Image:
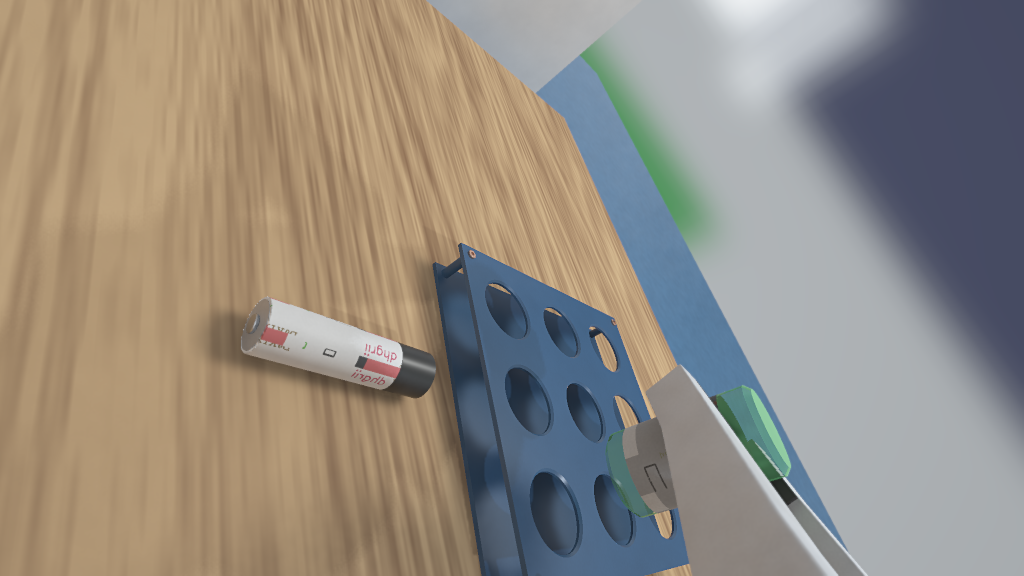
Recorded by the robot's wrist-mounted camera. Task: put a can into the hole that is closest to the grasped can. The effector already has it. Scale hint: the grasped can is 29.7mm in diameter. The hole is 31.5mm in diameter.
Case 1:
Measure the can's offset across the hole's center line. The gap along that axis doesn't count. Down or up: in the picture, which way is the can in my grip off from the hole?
up
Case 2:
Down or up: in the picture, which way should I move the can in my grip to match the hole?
down
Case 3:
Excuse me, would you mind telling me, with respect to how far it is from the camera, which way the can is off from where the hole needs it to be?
Too near the camera
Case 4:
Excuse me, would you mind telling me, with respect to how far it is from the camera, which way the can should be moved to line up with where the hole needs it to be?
Farther from the camera
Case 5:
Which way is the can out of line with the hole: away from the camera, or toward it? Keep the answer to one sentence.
It is out of line toward the camera.
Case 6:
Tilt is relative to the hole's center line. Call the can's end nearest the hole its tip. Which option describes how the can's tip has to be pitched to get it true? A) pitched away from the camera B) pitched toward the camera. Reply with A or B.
A
